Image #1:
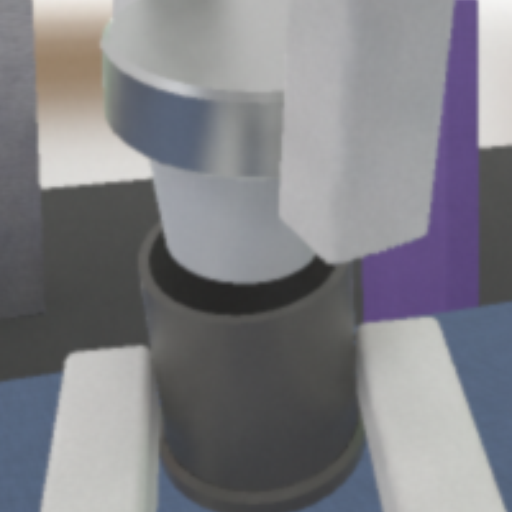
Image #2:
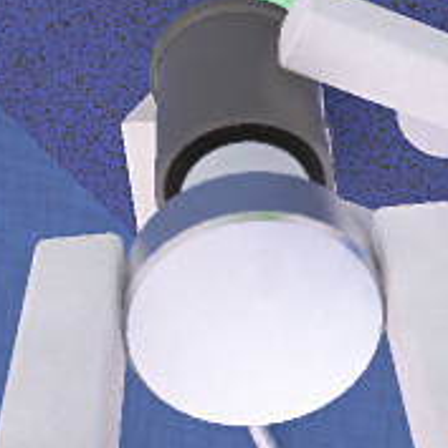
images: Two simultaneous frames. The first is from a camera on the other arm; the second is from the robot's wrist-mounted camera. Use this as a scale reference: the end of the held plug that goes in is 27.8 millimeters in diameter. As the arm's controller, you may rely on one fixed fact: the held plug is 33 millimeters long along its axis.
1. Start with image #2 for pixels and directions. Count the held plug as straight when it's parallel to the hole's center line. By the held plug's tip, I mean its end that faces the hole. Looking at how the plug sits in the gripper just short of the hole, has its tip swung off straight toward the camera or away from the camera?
Its tip has swung 6.9° away from the camera.

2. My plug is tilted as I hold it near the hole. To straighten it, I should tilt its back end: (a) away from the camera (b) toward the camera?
a

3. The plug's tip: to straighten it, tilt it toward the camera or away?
Toward, by 6.9°.
